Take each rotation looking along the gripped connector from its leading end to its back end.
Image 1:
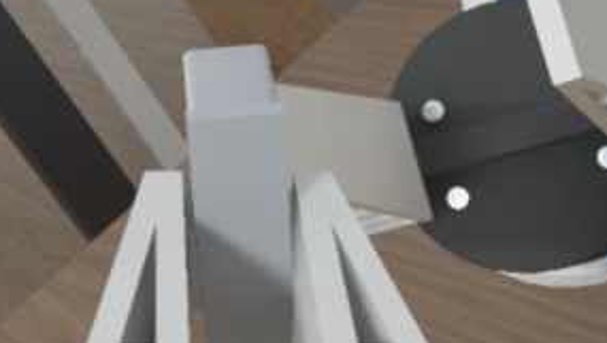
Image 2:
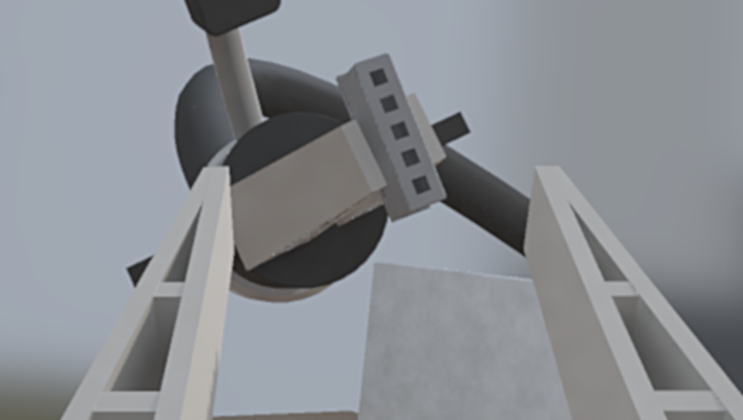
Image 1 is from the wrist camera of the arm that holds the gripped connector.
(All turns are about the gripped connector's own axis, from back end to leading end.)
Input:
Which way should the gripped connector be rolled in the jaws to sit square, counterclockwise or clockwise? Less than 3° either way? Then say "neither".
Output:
counterclockwise
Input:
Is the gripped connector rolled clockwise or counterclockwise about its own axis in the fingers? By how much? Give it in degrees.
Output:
5° clockwise
